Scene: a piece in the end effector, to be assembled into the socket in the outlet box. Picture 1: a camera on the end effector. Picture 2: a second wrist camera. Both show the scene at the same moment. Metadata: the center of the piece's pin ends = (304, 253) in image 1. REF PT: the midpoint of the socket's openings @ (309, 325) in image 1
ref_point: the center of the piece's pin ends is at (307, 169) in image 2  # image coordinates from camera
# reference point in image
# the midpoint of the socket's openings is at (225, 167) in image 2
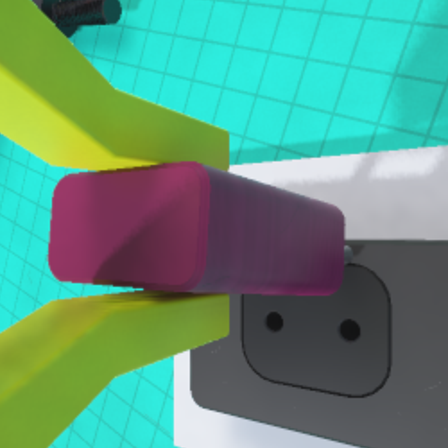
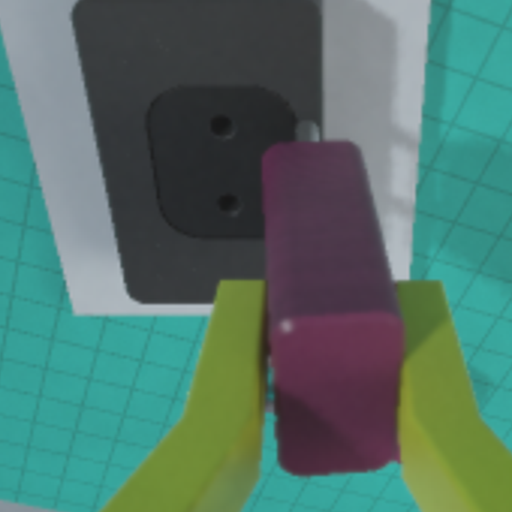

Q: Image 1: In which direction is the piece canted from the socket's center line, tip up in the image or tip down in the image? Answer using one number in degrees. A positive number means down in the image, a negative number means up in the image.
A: 5
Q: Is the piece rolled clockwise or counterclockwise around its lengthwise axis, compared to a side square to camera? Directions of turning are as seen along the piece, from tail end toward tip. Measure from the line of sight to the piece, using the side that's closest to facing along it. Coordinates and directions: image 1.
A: counterclockwise
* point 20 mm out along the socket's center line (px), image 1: (266, 337)
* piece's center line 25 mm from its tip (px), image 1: (247, 245)
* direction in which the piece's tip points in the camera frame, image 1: [0.65, 0.09, 0.75]
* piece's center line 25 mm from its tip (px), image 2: (317, 244)
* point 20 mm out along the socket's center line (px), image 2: (214, 225)
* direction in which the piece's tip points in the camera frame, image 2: [-0.09, -0.58, 0.81]
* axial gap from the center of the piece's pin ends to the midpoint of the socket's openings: 1.5 mm
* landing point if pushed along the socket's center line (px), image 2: (307, 165)
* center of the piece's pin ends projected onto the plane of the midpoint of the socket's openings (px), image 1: (307, 253)
